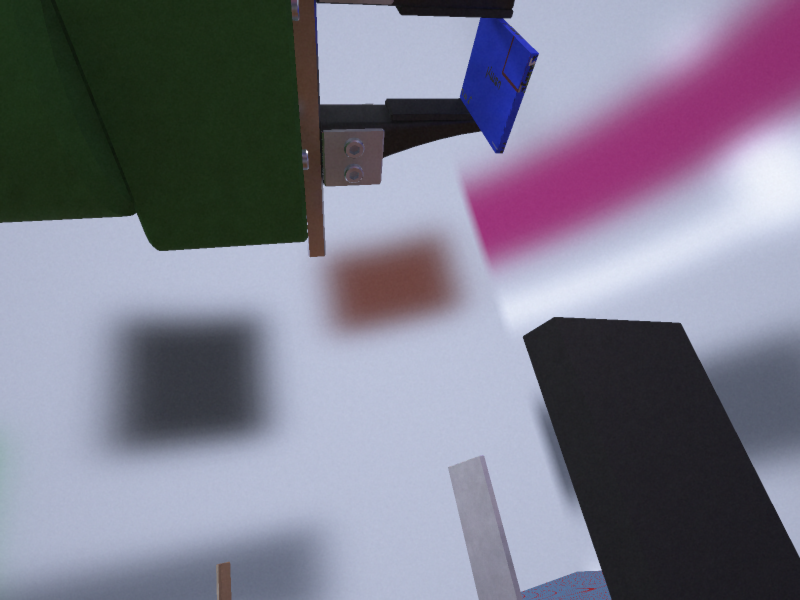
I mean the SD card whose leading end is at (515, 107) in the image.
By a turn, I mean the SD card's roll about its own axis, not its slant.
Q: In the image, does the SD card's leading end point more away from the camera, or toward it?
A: Toward

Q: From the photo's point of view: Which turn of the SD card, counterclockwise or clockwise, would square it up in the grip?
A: Counterclockwise

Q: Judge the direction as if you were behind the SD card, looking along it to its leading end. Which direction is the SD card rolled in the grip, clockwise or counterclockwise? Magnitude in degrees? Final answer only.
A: 5° counterclockwise
